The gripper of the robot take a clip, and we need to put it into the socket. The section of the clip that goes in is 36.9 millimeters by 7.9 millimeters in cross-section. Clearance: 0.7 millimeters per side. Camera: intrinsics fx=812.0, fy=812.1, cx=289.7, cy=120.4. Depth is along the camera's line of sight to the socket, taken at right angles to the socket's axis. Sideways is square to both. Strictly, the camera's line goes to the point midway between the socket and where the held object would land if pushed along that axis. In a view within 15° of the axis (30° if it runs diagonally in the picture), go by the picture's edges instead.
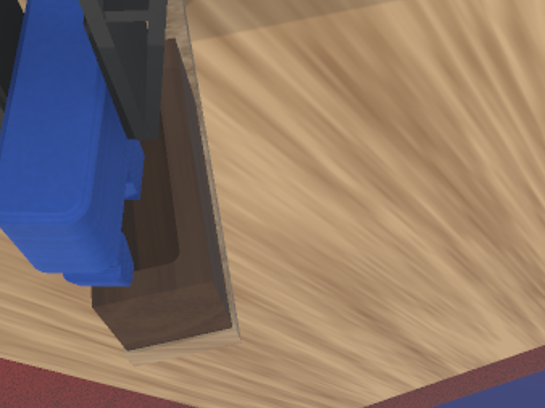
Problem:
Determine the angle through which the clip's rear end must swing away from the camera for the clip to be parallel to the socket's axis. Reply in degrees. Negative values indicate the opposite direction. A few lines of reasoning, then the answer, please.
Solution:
If it were straight, the clip would be seen about 34° from end-on
It's seen about 27° from end-on
Its rear end leans 34 - 27 = 7° toward the camera, so its leading end points away from the camera
Answer: 7
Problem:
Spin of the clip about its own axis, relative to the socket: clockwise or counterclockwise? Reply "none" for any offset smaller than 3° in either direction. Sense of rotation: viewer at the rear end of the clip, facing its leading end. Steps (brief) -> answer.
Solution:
Across its leading end, its midline runs from (90, 178) to (142, 178)
Matched to the socket, that would run from (90, 183) to (142, 174)
So it's rolled about 12° clockwise
Answer: Clockwise
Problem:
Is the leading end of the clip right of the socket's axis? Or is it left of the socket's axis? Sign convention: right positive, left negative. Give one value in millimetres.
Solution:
-4.2
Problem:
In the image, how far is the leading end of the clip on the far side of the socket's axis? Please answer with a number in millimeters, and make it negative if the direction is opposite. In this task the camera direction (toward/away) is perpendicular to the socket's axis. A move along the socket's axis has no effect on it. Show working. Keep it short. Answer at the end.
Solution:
Leading end at (116, 178), socket at (137, 158)
Gap along the axis ≈ 5.1 mm
Pushed straight in, it lands at (125, 194)
Its miss has a component of 26.5 px toward the camera
Scale that way ≈ 5.3 px/mm
Offset = 26.5 / 5.3 = 5.0 mm
Answer: -5.0
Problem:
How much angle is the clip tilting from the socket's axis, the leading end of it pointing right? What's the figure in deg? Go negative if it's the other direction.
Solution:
-2
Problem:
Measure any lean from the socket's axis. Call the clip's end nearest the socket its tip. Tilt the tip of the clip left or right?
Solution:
Right
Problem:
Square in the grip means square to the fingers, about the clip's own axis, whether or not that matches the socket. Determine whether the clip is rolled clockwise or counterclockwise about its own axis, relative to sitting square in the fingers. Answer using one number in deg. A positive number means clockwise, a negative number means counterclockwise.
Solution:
2
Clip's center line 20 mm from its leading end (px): (87, 113)
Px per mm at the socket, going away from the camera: 5.2
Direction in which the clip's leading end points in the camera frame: [0.00, 0.48, 0.88]
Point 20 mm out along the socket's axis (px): (103, 86)
